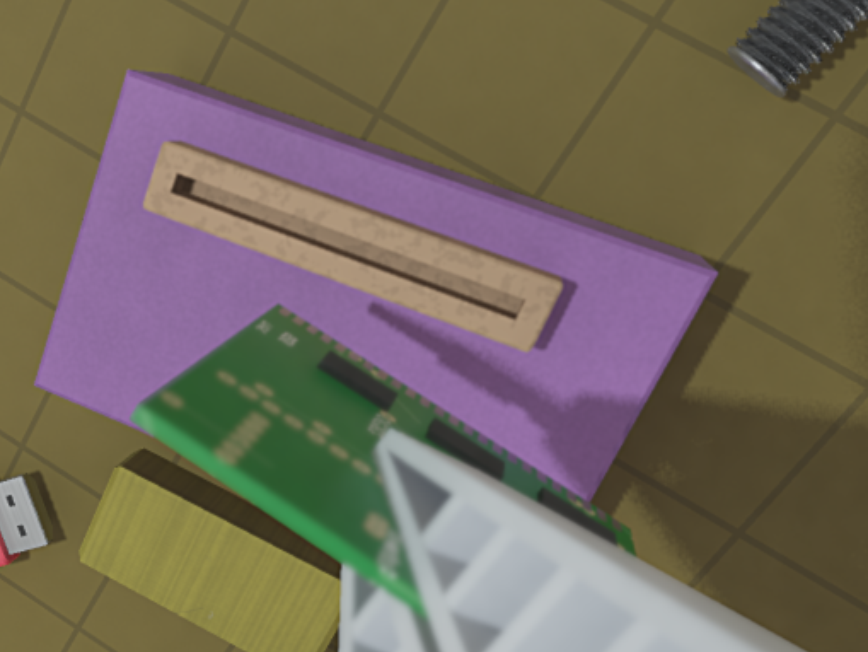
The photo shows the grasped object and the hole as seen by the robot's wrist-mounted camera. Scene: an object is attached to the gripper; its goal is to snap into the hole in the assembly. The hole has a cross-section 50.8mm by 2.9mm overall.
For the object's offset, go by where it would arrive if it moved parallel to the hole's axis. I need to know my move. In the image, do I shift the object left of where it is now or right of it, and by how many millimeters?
Left of it, 17.5 mm
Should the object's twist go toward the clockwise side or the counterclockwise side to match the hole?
counterclockwise
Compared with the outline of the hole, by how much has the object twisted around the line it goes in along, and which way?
Clockwise, 11°.
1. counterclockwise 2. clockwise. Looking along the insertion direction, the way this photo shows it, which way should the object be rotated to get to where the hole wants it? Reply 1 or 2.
1
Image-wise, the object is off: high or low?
Low
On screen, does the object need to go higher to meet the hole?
Yes
